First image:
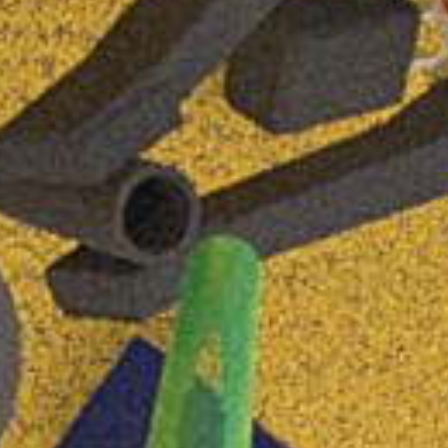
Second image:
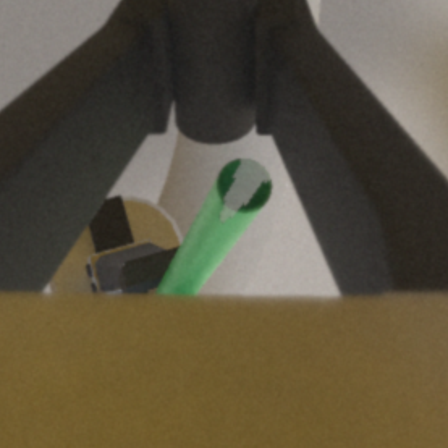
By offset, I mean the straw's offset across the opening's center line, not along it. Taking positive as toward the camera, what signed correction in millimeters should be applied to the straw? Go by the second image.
+2 mm
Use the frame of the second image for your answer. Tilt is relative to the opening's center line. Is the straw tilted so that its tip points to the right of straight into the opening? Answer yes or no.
yes
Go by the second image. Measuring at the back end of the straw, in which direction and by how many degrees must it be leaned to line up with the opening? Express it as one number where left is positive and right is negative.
-9°
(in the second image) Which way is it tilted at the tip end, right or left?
right
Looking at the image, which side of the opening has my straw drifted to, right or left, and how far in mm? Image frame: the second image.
Right, 5 mm
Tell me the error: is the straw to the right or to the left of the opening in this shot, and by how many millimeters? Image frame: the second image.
To the right, 5 millimeters
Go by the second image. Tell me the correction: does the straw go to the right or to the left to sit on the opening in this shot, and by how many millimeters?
To the left, 5 millimeters
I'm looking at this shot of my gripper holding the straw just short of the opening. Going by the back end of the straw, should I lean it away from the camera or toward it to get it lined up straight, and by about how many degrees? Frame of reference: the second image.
Toward the camera, 33°
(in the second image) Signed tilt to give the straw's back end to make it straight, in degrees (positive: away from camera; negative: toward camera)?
-33°
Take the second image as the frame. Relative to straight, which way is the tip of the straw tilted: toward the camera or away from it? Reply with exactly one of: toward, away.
toward
